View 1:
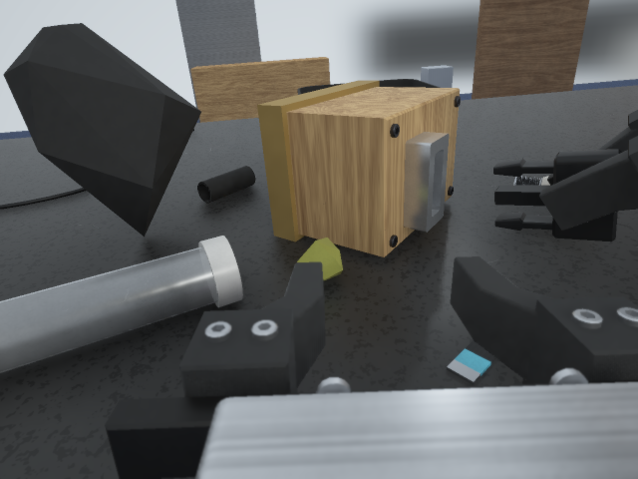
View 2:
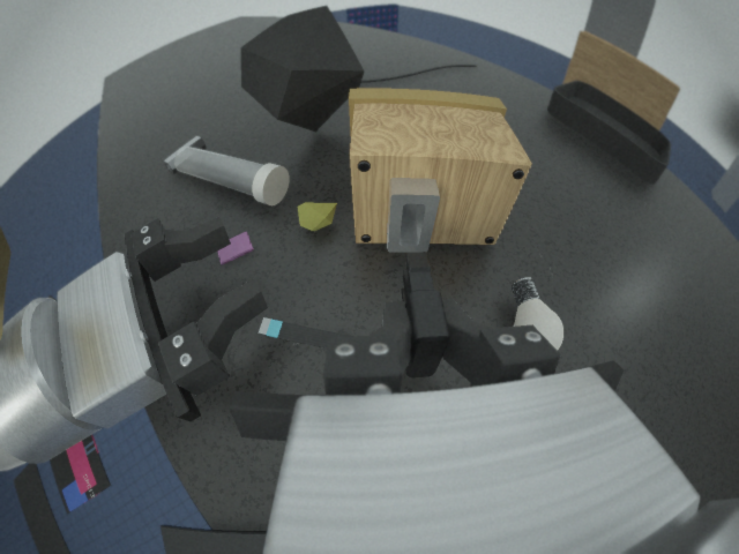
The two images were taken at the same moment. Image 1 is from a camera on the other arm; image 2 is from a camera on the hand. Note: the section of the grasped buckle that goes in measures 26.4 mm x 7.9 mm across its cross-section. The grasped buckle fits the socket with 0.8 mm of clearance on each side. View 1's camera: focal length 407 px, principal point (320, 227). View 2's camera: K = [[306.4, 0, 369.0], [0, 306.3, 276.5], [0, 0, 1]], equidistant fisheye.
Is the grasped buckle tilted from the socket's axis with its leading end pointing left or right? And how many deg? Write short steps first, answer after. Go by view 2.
Leading end at (413, 273)
30 mm back along its center line: (423, 340)
If it were straight, that would be at (418, 345)
The difference has a component of 5.4 px right
At about 2.89 px/mm, that's 5.4 / 2.89 = 1.9 mm
Its rear end leans asin(1.9 / 30) = 4° that way, so its leading end points left
=> Left, 4 degrees
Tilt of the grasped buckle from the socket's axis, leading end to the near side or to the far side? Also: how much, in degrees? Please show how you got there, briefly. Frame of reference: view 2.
If it were straight, the grasped buckle would be seen about 58° from end-on
It's seen about 50° from end-on
Its rear end leans 58 - 50 = 8° to the near side, so its leading end points to the far side
=> Far side, 8 degrees
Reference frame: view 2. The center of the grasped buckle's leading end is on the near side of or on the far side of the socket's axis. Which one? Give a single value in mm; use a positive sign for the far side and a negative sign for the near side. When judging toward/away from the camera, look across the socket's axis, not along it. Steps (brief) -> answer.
View 2: leading end at (413, 273), socket at (411, 226)
View 1: leading end at (496, 194), socket at (437, 183)
Let g be the gap along the axis, d the offset away from view 2's camera, and s the offset to the right in view 2
s ≈ -1.2 mm
In view 2 it looks 18.4 mm out along the axis: 0.75 g + 0.66 d = 18.4
In view 1 it looks 0.9 mm across the axis (down is positive): 0.87 d - 0.5 s = 0.9
Solving: g = 24.2 mm, d = 0.3 mm
=> 0.3
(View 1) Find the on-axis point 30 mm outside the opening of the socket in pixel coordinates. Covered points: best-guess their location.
(514, 194)
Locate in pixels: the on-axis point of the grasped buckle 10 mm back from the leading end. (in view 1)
(525, 195)
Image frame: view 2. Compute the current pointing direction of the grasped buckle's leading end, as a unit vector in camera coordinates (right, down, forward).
[-0.03, -0.76, 0.65]
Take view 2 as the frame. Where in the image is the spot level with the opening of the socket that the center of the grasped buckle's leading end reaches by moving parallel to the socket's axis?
(408, 227)
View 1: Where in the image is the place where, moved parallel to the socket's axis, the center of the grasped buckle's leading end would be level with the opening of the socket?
(436, 185)
